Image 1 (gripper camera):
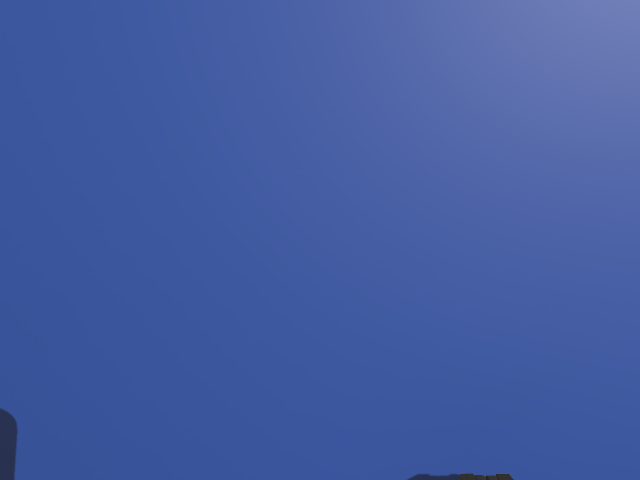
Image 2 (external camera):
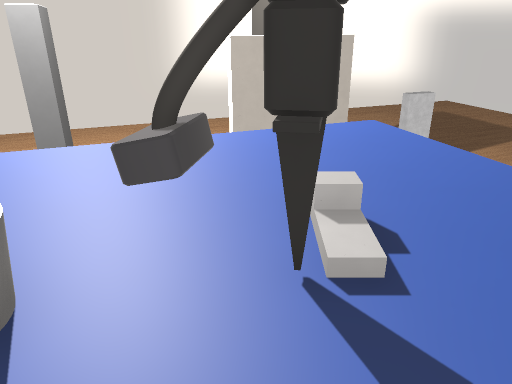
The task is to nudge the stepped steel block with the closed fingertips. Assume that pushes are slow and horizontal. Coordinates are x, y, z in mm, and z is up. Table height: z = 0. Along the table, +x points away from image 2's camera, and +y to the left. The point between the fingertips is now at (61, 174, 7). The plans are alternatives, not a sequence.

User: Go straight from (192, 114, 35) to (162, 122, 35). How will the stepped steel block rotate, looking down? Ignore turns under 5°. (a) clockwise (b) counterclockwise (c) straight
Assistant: c

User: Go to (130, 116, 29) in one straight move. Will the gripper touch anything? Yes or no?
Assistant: Yes

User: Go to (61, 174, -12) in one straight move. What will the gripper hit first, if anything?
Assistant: The table

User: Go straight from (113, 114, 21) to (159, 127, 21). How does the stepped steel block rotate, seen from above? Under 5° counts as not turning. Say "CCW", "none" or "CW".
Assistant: CCW

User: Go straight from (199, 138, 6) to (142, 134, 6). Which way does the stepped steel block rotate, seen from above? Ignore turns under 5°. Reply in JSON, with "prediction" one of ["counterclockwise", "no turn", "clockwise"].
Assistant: {"prediction": "no turn"}

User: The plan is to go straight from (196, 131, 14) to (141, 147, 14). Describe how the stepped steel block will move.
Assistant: It slides, and turns counterclockwise by about 15° (seen from above).

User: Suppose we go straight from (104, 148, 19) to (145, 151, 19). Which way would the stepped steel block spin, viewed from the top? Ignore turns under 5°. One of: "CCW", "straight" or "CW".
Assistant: CW

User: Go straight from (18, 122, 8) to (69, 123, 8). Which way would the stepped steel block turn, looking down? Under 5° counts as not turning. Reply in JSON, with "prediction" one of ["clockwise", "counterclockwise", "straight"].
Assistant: {"prediction": "straight"}

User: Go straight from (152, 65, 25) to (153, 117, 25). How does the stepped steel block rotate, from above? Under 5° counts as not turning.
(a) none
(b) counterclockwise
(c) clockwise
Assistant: b

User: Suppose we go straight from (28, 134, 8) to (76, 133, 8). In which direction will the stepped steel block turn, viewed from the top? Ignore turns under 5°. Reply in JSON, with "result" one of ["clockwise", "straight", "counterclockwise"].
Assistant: {"result": "straight"}

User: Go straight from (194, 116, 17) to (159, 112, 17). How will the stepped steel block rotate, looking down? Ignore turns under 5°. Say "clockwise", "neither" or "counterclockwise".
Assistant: clockwise

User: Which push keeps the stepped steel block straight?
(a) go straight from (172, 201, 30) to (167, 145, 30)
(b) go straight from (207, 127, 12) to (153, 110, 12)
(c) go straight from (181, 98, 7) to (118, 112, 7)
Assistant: (c)
